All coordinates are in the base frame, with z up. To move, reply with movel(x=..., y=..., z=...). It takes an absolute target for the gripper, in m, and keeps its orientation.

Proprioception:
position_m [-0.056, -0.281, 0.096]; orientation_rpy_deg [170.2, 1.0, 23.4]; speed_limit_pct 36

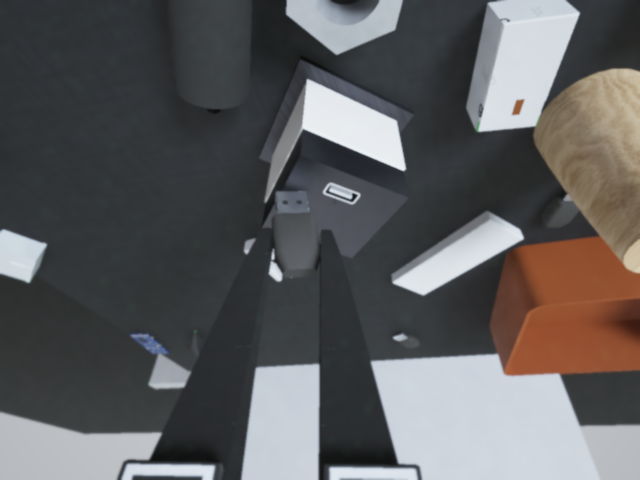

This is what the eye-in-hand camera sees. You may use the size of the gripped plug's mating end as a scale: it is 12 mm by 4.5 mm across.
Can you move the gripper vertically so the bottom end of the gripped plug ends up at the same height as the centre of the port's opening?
movel(x=-0.056, y=-0.281, z=0.095)
